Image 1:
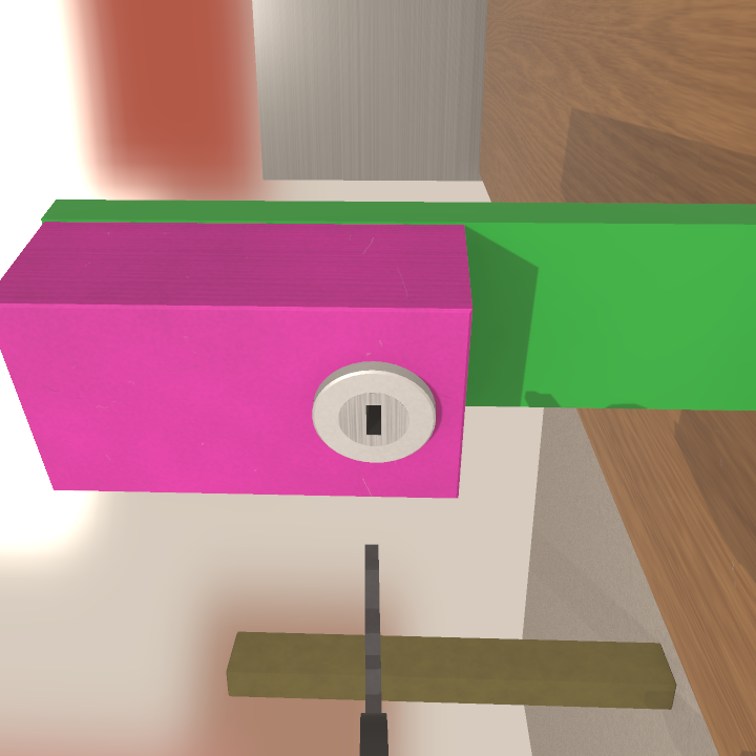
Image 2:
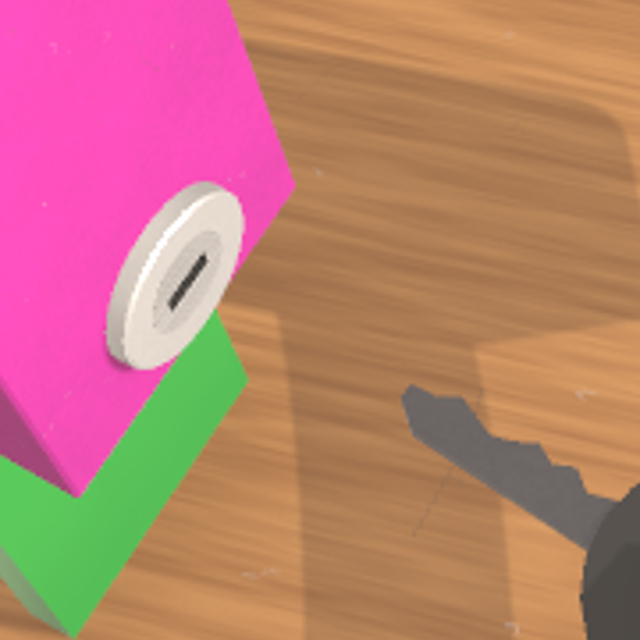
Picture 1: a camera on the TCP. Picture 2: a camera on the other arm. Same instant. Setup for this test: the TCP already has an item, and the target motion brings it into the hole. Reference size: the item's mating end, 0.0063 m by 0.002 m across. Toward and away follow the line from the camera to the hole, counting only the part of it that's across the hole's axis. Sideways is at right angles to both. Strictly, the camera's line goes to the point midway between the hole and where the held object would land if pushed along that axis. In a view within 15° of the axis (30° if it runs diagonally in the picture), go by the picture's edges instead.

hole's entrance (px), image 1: (373, 420)
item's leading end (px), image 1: (371, 548)
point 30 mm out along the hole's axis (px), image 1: (365, 561)
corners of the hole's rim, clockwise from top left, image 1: (365, 404), (381, 405), (381, 435), (366, 434)
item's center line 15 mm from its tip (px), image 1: (372, 645)
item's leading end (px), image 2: (406, 393)
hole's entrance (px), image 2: (187, 281)
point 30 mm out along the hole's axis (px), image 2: (418, 403)
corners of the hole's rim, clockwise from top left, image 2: (203, 251), (207, 261), (171, 312), (166, 302)
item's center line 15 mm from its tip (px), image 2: (522, 469)
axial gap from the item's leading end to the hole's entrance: 0.0280 m
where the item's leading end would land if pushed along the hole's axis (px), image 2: (191, 281)
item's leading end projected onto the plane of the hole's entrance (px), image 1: (378, 417)
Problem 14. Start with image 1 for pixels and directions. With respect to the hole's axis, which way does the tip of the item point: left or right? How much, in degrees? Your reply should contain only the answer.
3° left
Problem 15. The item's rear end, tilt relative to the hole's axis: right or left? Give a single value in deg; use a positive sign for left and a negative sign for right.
-3
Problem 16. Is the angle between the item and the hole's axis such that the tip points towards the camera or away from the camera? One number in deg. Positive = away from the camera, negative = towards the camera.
-4
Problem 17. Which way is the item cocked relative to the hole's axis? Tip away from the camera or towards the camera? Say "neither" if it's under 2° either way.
towards
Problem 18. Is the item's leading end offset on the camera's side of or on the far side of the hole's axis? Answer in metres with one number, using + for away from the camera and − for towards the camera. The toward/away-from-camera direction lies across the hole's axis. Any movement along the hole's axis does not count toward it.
-0.0006
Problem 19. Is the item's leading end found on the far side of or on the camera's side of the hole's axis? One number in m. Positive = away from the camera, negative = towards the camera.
-0.0006
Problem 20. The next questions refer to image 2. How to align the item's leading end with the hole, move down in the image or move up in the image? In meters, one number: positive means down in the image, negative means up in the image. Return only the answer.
0.0003
